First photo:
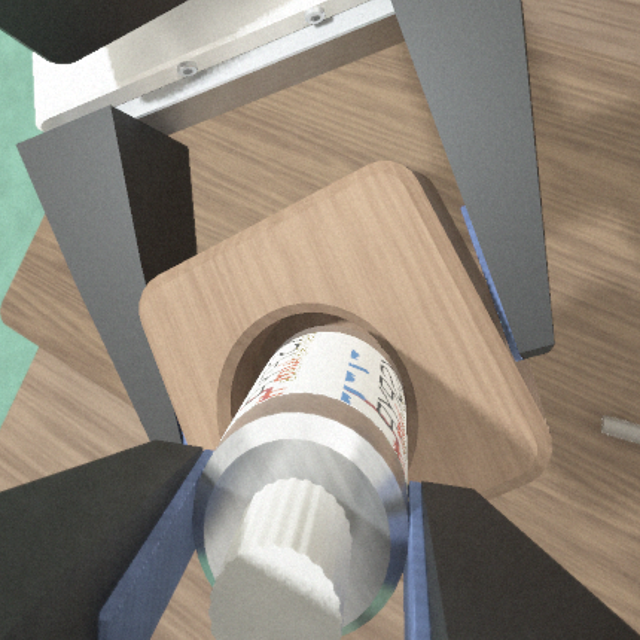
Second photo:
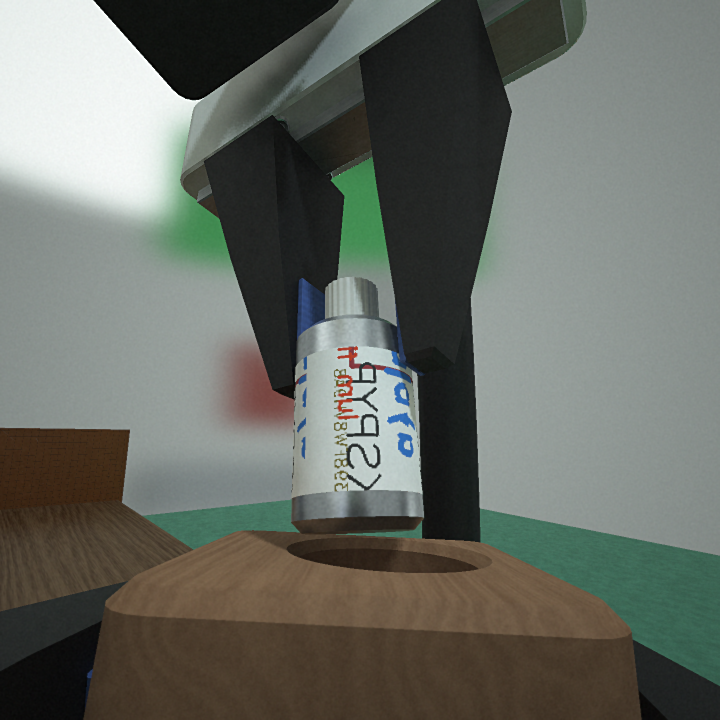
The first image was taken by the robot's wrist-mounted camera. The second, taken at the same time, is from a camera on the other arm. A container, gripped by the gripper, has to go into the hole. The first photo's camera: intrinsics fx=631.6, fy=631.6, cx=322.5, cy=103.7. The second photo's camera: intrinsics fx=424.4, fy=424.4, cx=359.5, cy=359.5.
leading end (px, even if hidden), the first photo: (333, 395)
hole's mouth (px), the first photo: (313, 411)
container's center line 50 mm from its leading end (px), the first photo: (279, 597)
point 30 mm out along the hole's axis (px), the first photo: (254, 481)
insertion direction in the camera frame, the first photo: [0.25, 0.15, 0.96]
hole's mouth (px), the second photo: (387, 551)
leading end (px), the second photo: (358, 532)
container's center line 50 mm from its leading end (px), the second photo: (351, 301)
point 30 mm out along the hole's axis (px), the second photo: (392, 394)
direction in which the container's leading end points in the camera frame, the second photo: [0.03, 0.92, -0.40]
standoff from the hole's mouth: 3.3 mm
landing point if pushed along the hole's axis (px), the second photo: (357, 551)
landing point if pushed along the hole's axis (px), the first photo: (337, 389)
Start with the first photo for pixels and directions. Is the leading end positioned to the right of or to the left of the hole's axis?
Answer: right
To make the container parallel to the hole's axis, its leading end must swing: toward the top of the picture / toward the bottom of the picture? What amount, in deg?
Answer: down, 5°
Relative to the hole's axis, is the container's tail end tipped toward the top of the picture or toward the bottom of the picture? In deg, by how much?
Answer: down, 5°
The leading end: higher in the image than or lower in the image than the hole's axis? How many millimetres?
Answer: higher, 3.9 mm
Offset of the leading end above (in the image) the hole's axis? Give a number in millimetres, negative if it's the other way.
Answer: 3.9
